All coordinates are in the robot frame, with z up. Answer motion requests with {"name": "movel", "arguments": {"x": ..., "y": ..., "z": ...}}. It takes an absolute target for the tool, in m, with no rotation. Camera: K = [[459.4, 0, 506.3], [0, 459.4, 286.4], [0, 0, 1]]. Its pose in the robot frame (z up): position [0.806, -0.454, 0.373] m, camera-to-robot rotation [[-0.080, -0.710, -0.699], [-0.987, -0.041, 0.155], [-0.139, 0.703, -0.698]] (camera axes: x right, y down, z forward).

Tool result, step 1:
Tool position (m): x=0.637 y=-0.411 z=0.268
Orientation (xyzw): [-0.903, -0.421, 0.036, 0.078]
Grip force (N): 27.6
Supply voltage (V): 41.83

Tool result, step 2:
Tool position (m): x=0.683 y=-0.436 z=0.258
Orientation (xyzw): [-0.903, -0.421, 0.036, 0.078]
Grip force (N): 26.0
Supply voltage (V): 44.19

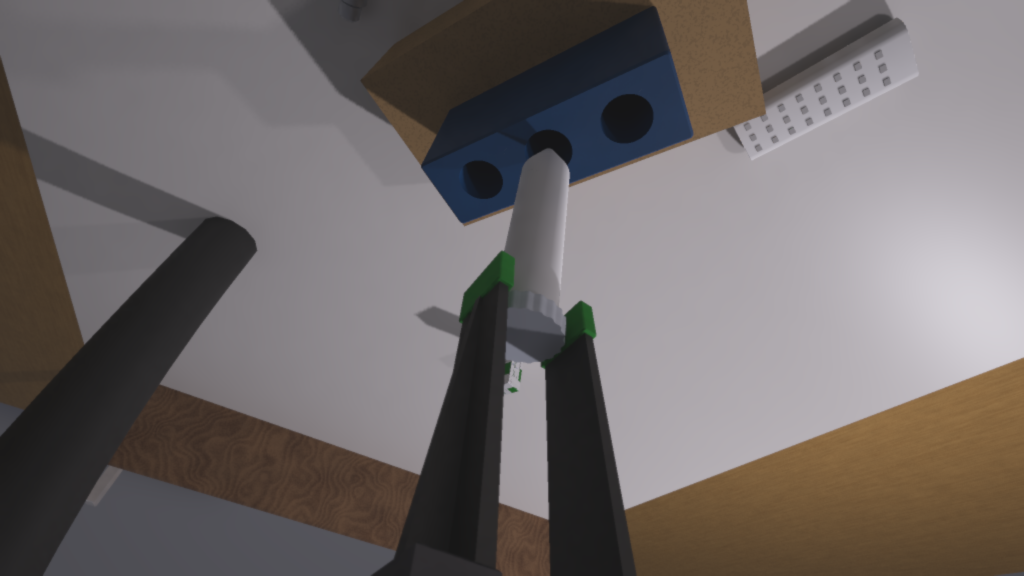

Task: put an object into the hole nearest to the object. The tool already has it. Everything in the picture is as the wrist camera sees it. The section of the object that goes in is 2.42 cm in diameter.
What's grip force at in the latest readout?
26.0 N

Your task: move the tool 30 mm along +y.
{"name": "movel", "arguments": {"x": 0.683, "y": -0.406, "z": 0.258}}

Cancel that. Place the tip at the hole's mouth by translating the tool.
{"name": "movel", "arguments": {"x": 0.683, "y": -0.436, "z": 0.257}}
